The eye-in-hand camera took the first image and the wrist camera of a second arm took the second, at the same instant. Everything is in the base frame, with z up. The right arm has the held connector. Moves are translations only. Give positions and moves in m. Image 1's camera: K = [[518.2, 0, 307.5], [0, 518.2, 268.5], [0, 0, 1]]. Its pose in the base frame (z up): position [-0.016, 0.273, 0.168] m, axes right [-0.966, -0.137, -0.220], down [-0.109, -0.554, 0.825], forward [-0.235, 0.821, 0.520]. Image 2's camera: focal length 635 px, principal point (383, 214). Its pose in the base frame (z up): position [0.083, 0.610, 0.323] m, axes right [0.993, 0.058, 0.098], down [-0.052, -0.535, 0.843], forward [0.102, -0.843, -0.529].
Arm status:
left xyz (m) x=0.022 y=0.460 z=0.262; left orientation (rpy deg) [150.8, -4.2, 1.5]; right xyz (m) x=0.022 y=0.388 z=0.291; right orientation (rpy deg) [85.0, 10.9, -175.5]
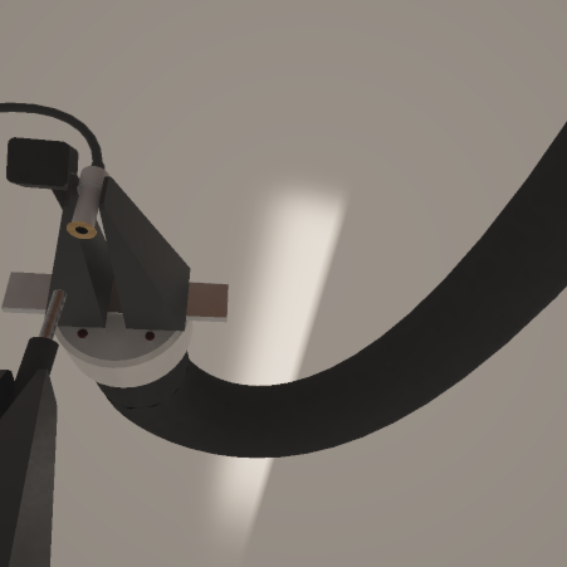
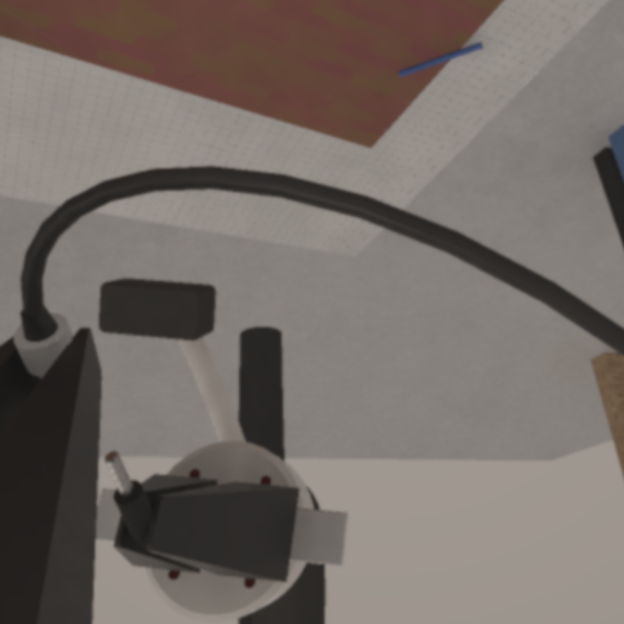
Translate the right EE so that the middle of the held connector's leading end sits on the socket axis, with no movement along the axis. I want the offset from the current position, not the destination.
x=0.001 y=0.003 z=0.008
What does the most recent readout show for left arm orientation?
[150.8, -4.2, 1.5]
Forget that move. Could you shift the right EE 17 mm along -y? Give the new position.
x=0.022 y=0.371 z=0.291
